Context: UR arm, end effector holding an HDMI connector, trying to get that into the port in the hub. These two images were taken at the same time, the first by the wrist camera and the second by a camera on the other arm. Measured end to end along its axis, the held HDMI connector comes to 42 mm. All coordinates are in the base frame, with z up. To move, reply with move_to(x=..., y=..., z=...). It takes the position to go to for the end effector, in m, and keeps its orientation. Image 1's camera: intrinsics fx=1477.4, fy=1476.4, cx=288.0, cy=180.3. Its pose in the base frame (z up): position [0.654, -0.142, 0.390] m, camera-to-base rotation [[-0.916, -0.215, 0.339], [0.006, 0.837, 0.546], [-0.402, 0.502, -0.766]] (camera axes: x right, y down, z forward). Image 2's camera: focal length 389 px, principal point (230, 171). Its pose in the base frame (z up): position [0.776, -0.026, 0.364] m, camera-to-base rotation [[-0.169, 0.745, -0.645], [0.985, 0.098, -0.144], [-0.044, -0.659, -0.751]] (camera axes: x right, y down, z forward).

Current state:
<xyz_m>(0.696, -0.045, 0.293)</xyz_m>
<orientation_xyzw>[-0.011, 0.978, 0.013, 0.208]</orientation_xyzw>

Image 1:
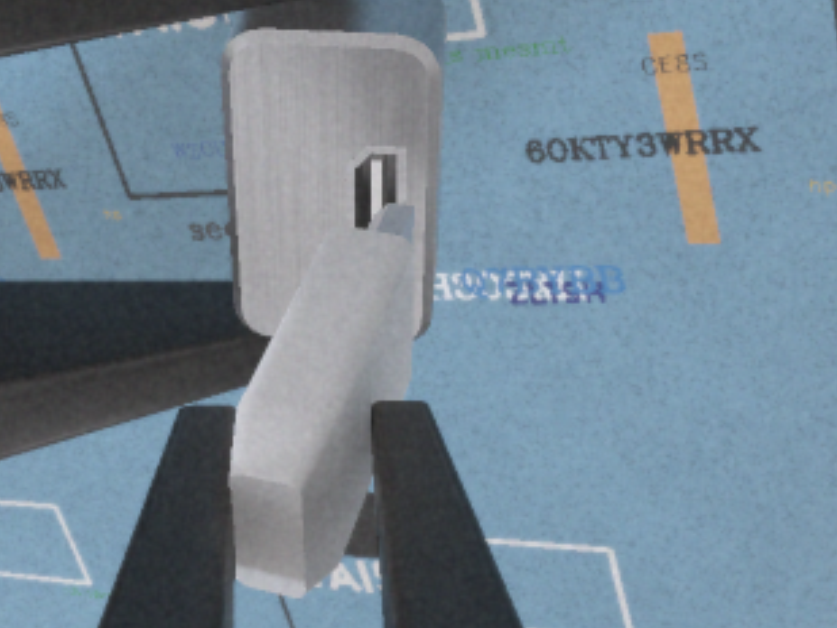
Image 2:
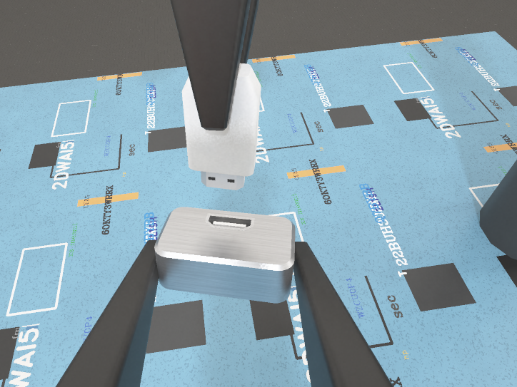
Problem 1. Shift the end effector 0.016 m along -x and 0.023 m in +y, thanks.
move_to(x=0.680, y=-0.022, z=0.293)

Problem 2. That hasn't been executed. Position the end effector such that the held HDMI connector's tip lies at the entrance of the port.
move_to(x=0.703, y=-0.042, z=0.281)
